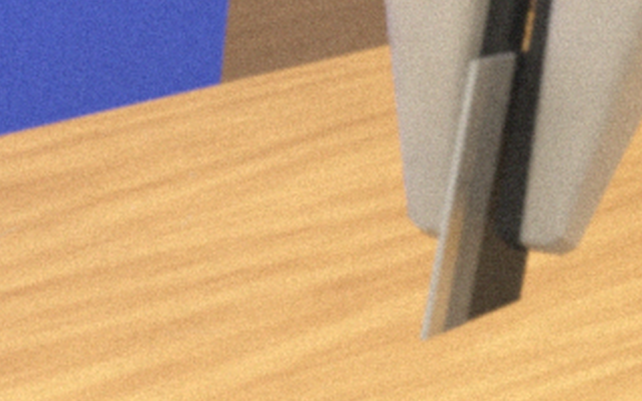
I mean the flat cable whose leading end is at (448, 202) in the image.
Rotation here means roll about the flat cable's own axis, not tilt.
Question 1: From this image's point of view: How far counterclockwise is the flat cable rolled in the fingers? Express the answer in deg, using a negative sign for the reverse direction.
-5
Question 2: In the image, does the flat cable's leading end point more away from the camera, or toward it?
toward
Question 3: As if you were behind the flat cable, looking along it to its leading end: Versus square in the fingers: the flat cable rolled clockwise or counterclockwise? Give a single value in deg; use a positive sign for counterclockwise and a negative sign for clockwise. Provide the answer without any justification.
5
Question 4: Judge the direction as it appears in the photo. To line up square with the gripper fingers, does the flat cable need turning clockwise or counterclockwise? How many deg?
5 degrees counterclockwise
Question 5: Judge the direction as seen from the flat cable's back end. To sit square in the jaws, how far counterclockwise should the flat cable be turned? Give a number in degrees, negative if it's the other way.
-5
